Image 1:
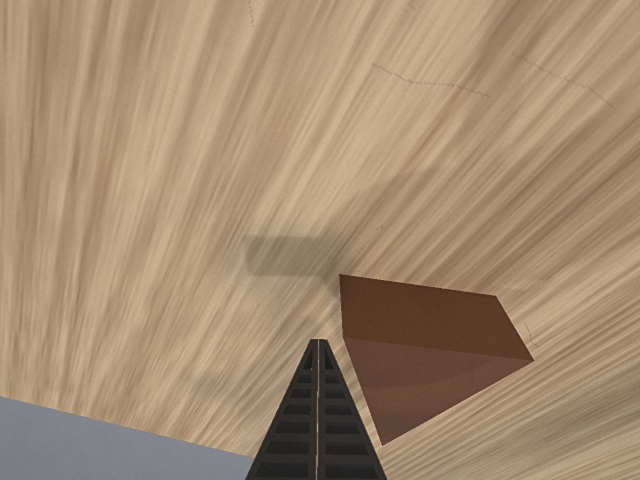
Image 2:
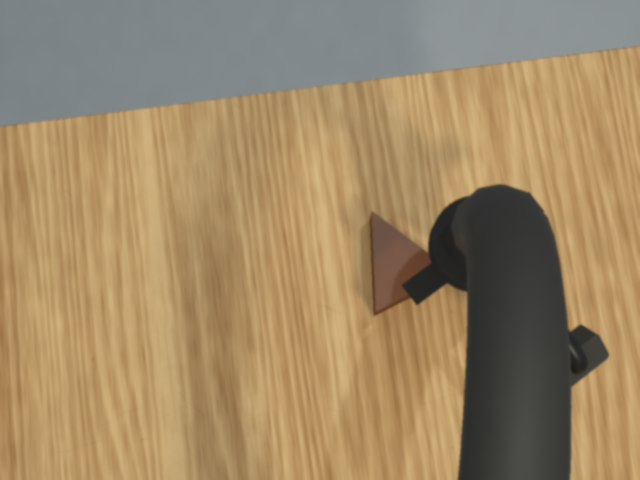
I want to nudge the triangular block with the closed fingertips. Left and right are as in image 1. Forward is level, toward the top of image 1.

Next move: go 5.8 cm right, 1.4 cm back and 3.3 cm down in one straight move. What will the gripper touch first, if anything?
The triangular block
